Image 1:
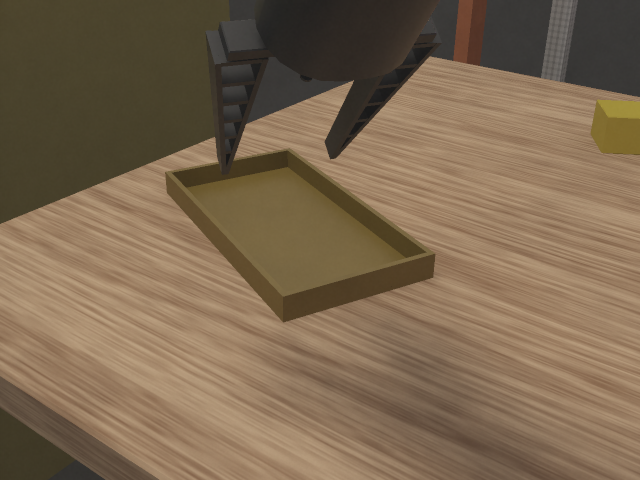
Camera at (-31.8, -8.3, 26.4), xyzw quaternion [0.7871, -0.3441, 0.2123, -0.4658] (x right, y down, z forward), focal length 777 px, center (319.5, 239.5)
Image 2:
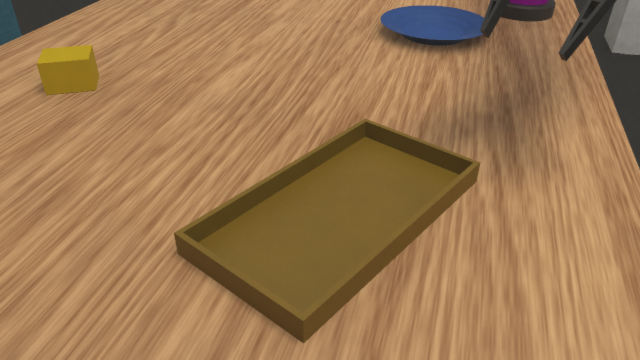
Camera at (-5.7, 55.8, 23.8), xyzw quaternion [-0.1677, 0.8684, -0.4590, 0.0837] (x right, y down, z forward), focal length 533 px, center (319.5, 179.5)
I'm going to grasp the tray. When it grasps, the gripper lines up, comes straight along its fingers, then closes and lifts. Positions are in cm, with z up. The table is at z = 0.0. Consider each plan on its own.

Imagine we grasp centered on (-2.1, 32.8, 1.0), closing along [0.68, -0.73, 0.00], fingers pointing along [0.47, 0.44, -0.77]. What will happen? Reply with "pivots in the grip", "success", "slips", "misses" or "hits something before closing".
hits something before closing

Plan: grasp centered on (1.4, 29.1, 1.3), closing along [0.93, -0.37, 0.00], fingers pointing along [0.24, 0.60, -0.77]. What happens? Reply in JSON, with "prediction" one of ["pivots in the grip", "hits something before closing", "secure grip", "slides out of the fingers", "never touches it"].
{"prediction": "secure grip"}

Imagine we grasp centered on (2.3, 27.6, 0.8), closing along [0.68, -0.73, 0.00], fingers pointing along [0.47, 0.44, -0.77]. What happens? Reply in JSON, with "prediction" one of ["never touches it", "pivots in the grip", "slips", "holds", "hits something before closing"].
{"prediction": "hits something before closing"}
